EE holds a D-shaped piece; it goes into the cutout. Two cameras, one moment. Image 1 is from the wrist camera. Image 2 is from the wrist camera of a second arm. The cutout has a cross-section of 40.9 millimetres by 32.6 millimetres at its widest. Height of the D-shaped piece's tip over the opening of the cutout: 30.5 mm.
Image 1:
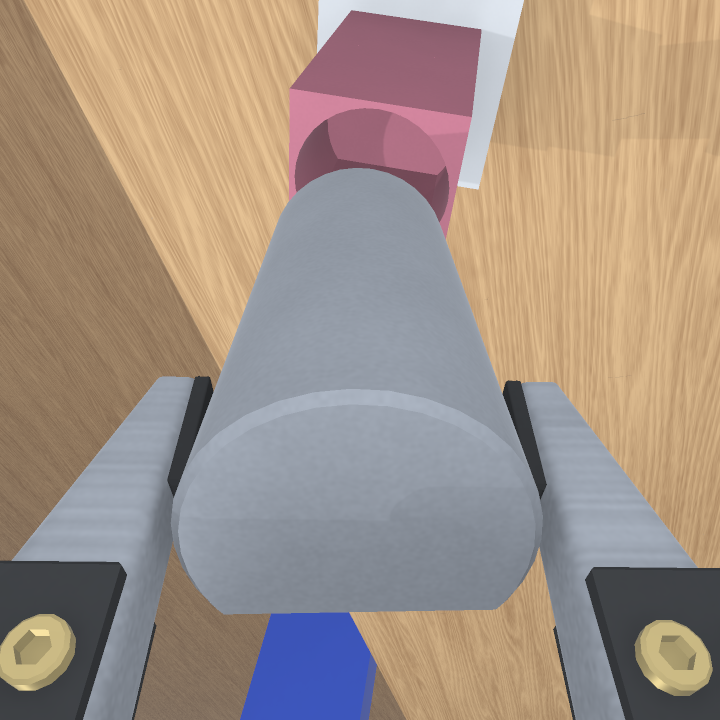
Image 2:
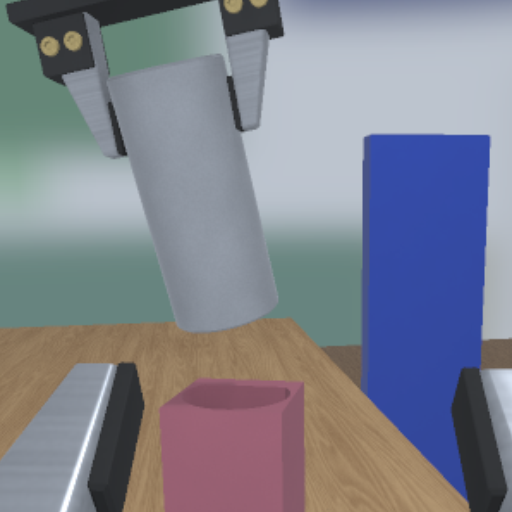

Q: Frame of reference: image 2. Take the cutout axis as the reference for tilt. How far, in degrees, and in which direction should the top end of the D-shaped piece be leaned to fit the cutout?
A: 12° to the right
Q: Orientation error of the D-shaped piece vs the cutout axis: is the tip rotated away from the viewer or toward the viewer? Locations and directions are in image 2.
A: away
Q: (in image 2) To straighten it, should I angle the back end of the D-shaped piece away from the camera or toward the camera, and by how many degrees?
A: Away from the camera, 10 degrees
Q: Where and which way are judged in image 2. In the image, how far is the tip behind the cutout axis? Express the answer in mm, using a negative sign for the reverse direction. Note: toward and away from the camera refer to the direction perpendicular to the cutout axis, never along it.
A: 1.4
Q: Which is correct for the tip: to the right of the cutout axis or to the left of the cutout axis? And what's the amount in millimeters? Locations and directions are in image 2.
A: left, 2.0 mm
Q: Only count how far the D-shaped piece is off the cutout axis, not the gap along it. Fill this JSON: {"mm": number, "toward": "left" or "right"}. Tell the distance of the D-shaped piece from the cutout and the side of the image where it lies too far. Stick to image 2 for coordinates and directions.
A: {"mm": 2.0, "toward": "left"}
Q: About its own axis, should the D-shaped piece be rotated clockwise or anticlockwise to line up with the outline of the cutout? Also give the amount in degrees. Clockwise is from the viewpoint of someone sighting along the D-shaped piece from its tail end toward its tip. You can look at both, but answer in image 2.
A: clockwise, 7 degrees
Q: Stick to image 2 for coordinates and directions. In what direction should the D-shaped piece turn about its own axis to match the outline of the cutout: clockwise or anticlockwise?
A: clockwise
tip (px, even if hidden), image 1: [358, 254]
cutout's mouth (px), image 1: [370, 188]
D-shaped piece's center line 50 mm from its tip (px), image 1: [357, 370]
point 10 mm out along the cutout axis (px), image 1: [364, 206]
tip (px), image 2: [228, 312]
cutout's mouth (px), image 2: [236, 393]
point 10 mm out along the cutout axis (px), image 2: [235, 367]
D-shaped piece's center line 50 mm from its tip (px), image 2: [193, 176]
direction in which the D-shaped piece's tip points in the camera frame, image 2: [0.20, 0.90, 0.38]
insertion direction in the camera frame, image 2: [0.01, 0.98, 0.21]
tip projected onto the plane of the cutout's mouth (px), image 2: [230, 393]
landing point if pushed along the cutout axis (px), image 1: [379, 192]
